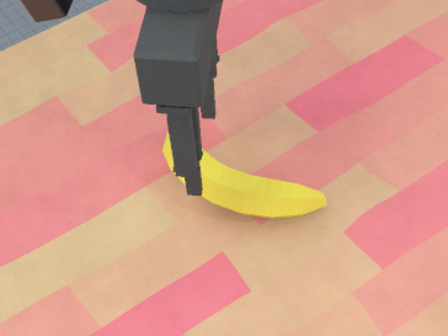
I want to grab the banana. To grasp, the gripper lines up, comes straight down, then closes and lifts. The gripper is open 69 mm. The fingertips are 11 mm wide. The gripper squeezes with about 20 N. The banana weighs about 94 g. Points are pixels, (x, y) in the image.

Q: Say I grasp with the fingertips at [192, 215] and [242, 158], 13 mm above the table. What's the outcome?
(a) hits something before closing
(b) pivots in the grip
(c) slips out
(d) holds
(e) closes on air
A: d
